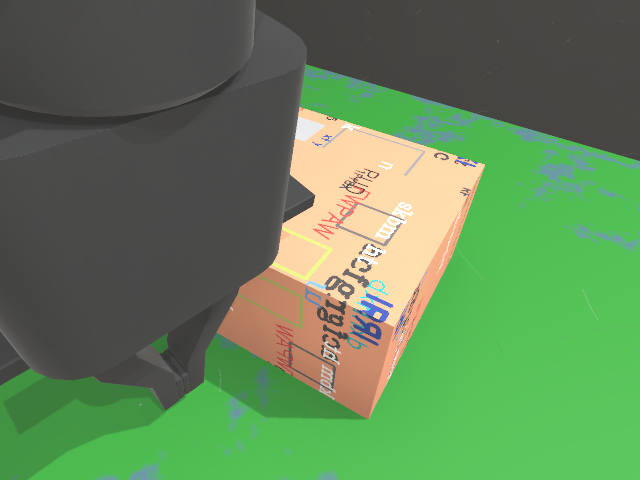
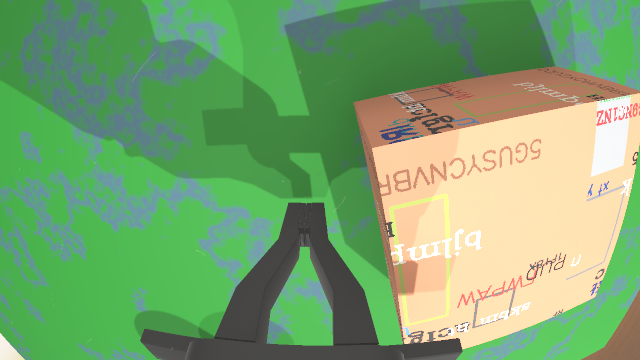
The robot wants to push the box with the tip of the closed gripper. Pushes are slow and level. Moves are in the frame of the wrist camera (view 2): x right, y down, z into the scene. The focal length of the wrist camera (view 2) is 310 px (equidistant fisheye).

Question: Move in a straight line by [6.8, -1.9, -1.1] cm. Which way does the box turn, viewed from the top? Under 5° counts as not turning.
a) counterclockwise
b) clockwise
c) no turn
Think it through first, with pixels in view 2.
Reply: The push goes from [306, 212] to [445, 174].
In view 2, it goes mostly right.
The center of mass is at [500, 211]. Projected to the push's height, it's at [485, 194].
The push's line passes above the center of mass.
Pushing right, above the center of mass, turns it clockwise.
Answer: b

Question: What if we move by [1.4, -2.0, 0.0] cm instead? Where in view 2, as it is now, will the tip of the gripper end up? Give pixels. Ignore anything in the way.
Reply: [334, 171]

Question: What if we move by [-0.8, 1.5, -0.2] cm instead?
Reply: [291, 244]

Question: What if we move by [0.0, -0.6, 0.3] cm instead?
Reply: [307, 200]

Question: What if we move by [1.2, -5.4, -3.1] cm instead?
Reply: [332, 88]
